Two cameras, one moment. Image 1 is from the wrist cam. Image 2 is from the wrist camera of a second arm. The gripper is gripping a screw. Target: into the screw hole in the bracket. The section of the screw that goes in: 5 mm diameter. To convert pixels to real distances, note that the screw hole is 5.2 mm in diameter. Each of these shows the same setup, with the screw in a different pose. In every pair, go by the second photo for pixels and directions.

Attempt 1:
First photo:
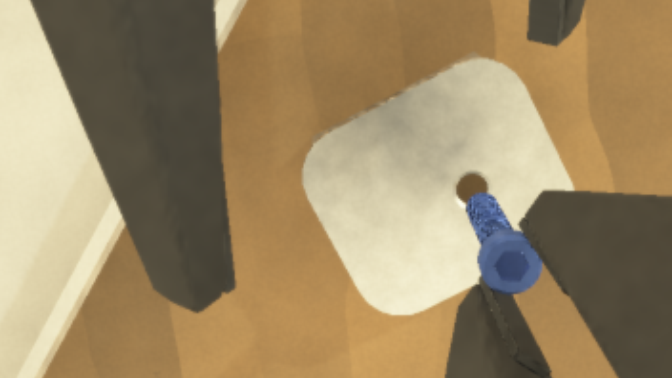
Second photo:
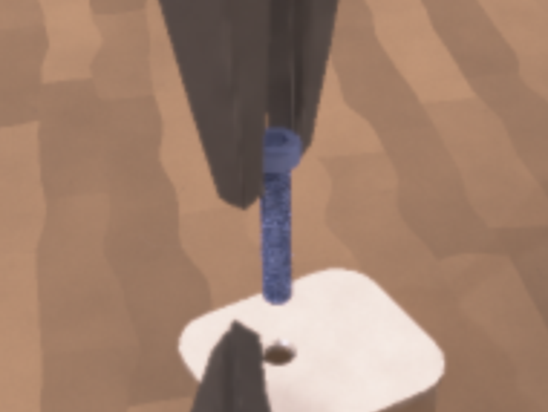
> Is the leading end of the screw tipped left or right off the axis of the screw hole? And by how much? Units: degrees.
Left, 0.2°

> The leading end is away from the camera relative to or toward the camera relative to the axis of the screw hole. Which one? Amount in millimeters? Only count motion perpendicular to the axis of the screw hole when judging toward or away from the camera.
0.0 mm

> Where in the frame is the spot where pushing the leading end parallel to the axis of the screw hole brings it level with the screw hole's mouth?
[278, 352]

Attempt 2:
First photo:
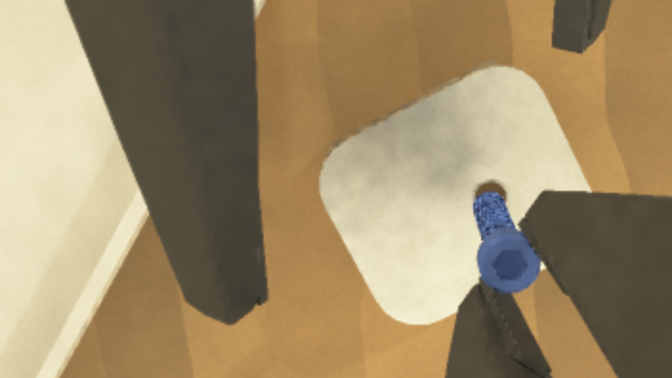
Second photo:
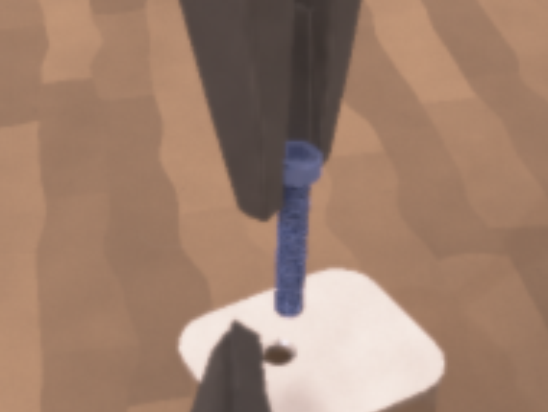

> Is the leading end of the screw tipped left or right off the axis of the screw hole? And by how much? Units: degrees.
Left, 2.7°

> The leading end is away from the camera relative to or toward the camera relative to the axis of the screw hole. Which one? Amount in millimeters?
Toward, 1.0 mm

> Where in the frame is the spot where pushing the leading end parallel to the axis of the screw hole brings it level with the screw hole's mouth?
[289, 356]
